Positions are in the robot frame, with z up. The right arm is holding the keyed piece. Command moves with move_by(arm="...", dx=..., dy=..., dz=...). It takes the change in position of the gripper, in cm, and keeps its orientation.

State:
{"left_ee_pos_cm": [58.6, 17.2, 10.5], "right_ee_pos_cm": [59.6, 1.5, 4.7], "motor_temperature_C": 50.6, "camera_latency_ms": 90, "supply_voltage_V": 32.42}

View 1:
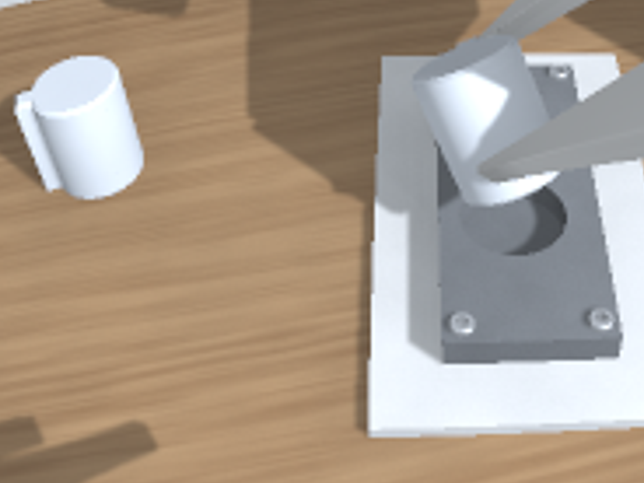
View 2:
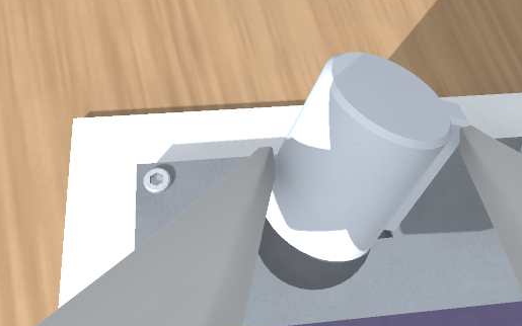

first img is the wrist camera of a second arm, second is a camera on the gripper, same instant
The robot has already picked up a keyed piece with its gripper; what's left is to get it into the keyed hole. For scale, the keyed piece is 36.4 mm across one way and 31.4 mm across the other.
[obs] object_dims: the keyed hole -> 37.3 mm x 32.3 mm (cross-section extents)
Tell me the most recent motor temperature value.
50.6 C
